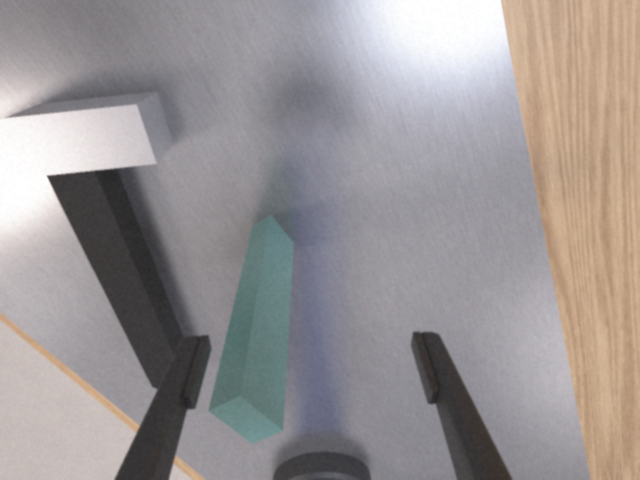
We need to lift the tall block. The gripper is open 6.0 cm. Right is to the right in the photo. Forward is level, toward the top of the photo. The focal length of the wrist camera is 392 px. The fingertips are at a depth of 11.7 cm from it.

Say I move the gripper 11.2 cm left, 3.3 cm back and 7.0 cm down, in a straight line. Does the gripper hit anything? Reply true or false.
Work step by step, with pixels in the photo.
Path of the gripper's tip: (311, 339) to (81, 285)
Height above the table: 10.5 cm to 3.5 cm
After 6.0 cm, a finger hits the tall block at (261, 314).
Answer: true
